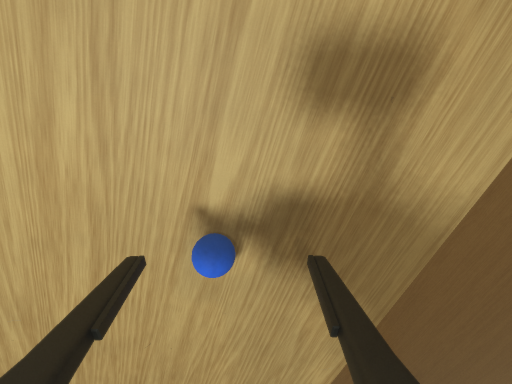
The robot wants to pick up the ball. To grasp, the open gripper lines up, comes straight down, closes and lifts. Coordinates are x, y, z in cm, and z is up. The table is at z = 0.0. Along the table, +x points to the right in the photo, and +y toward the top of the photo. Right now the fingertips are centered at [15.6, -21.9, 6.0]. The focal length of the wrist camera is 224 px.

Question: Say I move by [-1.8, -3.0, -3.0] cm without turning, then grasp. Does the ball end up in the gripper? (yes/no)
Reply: no

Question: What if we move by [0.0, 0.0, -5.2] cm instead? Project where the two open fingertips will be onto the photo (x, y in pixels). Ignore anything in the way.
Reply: [178, 205] and [289, 205]

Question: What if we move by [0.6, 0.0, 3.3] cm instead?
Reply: [120, 330] and [347, 327]
